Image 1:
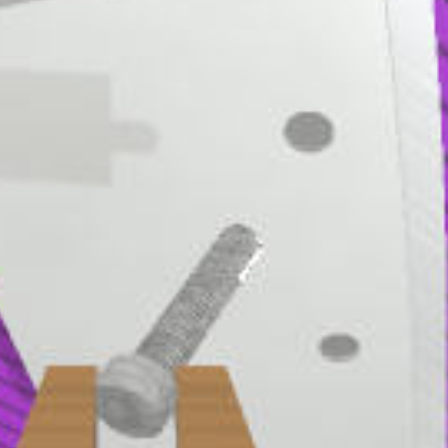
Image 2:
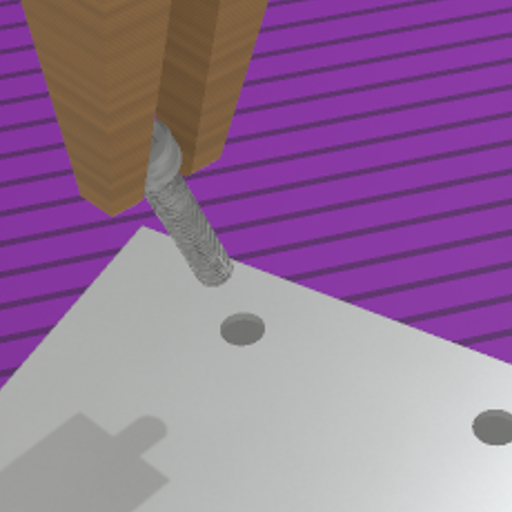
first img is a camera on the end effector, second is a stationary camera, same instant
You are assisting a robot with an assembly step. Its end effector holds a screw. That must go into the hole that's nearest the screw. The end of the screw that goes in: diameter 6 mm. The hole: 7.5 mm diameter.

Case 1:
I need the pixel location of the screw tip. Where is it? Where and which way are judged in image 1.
(242, 241)

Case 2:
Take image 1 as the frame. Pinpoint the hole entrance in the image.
(309, 132)

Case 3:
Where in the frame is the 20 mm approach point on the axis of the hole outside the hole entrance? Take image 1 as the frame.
(308, 208)

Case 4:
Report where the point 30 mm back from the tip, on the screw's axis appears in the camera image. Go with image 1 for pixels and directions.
(141, 386)

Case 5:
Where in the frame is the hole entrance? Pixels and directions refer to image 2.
(242, 329)

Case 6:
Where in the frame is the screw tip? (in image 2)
(215, 271)

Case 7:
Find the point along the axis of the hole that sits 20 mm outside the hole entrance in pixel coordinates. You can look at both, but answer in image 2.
(234, 243)

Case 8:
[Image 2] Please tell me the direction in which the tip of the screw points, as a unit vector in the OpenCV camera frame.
[0.20, 0.42, 0.89]

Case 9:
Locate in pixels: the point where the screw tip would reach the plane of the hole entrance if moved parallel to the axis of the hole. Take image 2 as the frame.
(226, 370)

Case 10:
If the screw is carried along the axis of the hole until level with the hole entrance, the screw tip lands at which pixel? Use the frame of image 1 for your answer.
(251, 150)

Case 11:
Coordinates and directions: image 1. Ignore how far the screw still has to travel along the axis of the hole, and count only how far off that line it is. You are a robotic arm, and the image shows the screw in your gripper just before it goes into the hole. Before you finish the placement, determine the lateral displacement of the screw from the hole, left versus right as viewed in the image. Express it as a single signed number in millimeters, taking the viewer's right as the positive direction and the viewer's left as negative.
-8.6 mm

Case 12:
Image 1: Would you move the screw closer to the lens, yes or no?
Yes

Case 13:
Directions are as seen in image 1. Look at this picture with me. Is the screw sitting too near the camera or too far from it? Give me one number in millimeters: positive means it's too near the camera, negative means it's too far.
-4.1 mm

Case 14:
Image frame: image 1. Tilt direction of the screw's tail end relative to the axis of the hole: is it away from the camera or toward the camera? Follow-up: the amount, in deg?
toward, 1°

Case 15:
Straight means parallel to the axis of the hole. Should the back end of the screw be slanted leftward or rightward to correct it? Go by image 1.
It should be slanted rightward.

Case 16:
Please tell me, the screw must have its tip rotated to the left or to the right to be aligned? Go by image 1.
To the left.

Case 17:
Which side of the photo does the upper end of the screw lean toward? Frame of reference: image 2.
The left.
